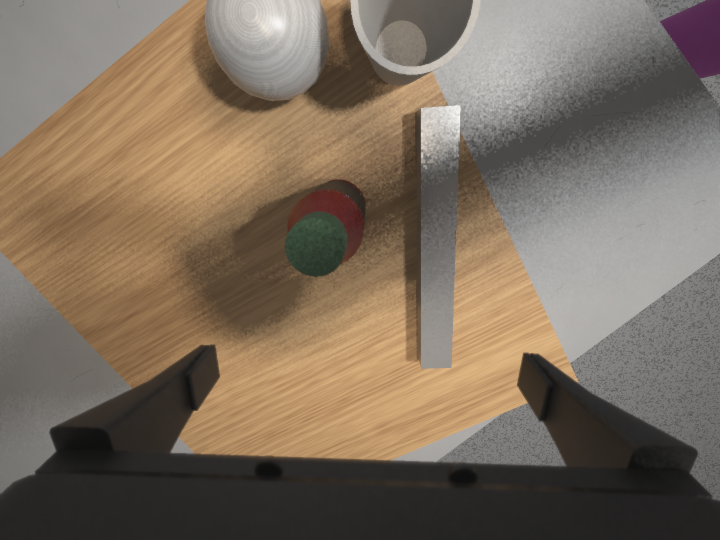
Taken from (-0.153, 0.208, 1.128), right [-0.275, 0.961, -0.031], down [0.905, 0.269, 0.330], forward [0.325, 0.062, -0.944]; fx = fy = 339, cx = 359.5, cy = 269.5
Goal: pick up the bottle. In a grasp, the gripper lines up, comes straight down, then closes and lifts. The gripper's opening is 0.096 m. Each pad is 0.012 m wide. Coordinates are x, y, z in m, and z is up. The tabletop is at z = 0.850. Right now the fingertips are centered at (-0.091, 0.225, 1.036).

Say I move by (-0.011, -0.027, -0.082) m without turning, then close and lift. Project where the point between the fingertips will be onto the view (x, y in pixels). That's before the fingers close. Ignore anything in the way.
(325, 244)

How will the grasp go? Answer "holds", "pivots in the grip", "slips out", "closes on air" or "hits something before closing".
holds
